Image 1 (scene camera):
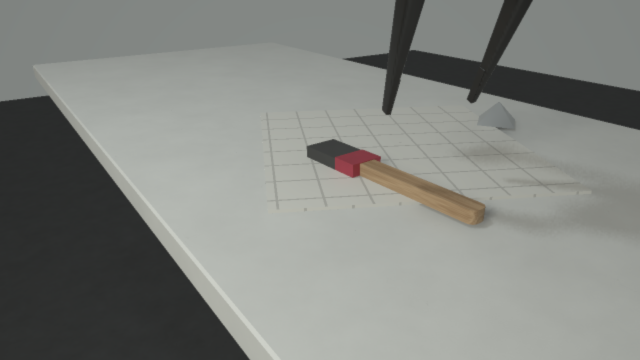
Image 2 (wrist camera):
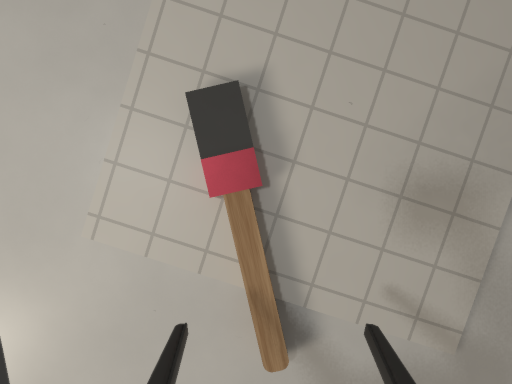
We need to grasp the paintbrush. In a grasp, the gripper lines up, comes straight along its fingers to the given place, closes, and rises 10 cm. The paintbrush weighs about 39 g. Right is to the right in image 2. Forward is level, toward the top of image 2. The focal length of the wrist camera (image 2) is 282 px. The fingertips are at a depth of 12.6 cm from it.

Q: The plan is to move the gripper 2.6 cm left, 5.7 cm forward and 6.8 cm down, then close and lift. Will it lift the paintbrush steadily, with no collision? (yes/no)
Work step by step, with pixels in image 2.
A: Open fingertips: (172, 193) and (288, 194)
Their height above the table: 0.8 cm
Way in: clear.
The fingers overlap it by 0.5 cm from their tips.
Width at the pads: 2.9 cm
Once gripped, the pads press on it about 15° from head-on.
Weight: about 39 g
Center of mass: (240, 207)
The pads can hold that.
Answer: yes
